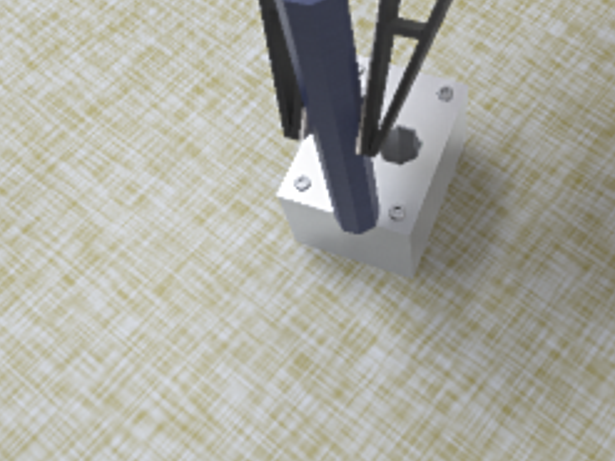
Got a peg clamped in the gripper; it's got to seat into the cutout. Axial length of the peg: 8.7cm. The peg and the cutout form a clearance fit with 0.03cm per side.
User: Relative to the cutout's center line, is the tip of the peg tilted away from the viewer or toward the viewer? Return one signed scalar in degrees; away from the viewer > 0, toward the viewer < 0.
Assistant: 0

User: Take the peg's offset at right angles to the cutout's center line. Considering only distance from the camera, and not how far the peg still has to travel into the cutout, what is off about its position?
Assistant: It is too close to the camera

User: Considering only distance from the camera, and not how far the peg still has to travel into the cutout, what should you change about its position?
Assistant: Move it farther from the camera

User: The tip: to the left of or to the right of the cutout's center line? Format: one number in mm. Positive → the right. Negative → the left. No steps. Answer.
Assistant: -14.2

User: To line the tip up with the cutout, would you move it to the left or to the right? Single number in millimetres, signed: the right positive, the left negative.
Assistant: 14.2
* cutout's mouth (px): (399, 144)
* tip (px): (357, 214)
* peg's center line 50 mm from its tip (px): (334, 106)
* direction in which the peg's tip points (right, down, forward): [0.01, 0.43, 0.90]
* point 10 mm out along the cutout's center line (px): (397, 125)
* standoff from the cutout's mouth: 8.1 mm
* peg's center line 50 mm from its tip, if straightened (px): (334, 106)
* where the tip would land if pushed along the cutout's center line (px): (360, 227)
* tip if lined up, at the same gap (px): (398, 129)
